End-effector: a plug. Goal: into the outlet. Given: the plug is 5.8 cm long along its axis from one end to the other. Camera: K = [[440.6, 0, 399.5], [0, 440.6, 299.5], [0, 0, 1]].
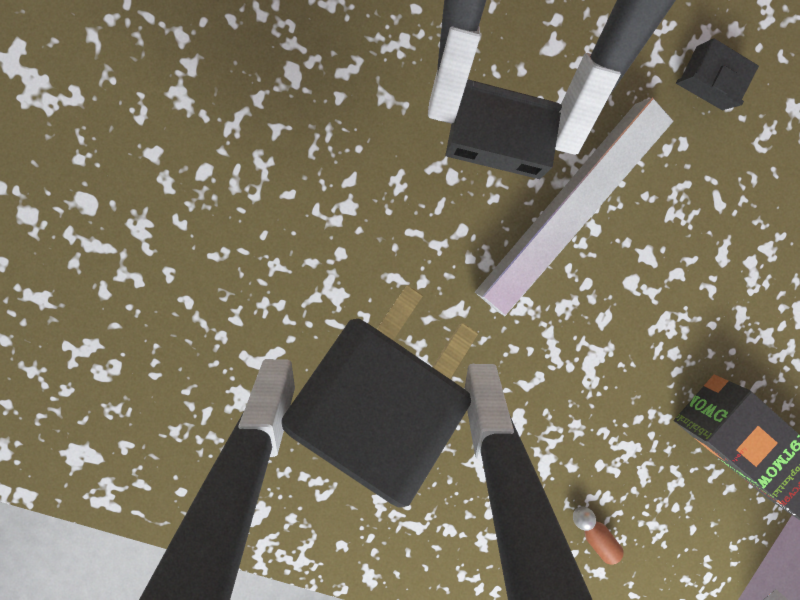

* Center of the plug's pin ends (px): (441,309)
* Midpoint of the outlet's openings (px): (497,161)
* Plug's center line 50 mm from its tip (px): (355,441)
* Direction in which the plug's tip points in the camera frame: [0.55, -0.81, 0.18]
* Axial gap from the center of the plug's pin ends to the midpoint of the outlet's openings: 51.4 mm
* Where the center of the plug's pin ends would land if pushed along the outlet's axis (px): (468,165)
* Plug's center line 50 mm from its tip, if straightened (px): (413,464)
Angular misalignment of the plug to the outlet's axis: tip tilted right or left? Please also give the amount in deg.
Right, 22°
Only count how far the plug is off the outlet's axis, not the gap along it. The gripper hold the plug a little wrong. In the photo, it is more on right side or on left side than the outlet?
Left side
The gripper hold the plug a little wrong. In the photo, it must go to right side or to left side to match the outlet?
Right side
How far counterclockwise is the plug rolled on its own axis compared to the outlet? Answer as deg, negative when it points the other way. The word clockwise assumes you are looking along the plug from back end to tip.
-1
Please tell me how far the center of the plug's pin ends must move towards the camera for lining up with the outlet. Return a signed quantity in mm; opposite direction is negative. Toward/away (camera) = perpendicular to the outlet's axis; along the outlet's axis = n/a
+5.5
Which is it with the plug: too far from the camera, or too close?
Too far from the camera, 5.5 mm.
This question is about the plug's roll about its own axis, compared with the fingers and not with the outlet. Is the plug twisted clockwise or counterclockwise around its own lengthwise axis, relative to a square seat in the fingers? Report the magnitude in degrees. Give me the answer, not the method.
Clockwise, 7°
